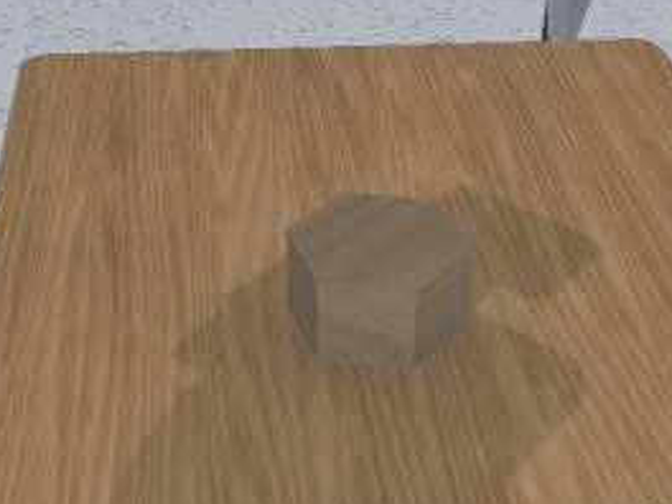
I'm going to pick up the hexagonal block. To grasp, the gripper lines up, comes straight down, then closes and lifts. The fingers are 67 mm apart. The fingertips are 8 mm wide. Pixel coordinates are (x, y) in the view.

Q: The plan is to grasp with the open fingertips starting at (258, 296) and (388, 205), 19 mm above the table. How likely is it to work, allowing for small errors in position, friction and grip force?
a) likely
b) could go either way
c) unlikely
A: b
